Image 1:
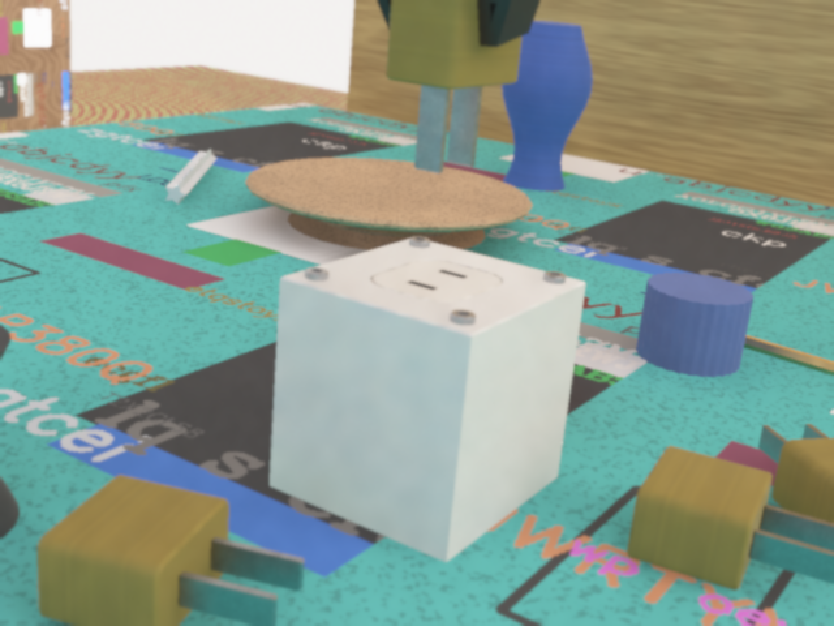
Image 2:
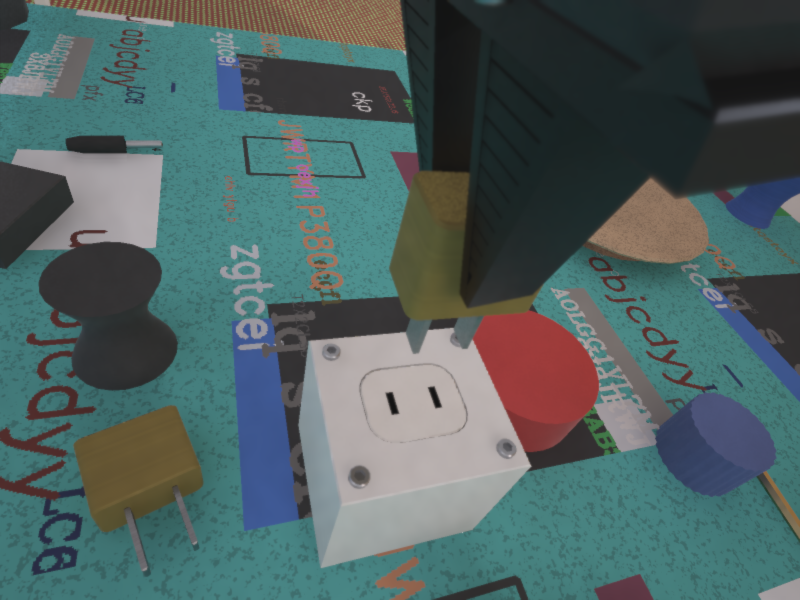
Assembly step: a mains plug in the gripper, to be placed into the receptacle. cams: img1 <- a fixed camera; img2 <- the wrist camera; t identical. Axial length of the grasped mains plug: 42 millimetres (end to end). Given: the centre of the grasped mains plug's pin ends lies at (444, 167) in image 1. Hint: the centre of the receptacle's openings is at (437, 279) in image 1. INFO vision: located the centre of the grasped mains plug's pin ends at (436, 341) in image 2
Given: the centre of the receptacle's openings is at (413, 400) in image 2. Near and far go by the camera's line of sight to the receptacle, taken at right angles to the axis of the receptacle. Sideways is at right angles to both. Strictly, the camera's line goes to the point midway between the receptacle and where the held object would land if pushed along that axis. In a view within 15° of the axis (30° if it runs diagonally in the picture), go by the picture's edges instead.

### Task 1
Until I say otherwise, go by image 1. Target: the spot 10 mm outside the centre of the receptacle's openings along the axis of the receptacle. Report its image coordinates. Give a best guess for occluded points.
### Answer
(442, 235)

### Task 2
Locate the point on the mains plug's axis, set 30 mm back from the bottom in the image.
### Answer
(458, 24)

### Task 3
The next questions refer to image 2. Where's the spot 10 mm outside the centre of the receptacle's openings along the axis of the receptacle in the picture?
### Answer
(422, 379)

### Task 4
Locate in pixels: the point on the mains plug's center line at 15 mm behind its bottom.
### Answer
(454, 299)

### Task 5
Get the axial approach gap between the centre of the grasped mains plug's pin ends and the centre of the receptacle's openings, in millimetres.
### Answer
25 mm

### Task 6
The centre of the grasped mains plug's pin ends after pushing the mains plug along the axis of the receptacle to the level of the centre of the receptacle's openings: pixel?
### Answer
(412, 396)

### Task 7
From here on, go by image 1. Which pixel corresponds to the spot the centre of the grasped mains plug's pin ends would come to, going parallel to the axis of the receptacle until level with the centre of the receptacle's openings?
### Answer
(433, 278)

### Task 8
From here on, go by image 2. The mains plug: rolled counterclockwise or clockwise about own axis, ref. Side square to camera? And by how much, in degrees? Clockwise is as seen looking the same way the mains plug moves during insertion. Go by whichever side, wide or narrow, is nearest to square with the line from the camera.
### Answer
Counterclockwise, 36°

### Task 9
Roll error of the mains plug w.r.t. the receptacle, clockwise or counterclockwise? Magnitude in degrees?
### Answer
Clockwise, 1°

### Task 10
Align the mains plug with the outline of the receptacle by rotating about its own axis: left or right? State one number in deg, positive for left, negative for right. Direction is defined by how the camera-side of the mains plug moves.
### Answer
-1

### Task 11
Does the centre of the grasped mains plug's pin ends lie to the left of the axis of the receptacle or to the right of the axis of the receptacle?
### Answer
Left

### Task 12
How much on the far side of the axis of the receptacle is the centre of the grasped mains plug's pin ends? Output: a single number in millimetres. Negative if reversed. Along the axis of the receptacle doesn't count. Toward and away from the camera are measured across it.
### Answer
+1

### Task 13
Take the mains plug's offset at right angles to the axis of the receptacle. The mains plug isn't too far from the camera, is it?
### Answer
Yes, it is.
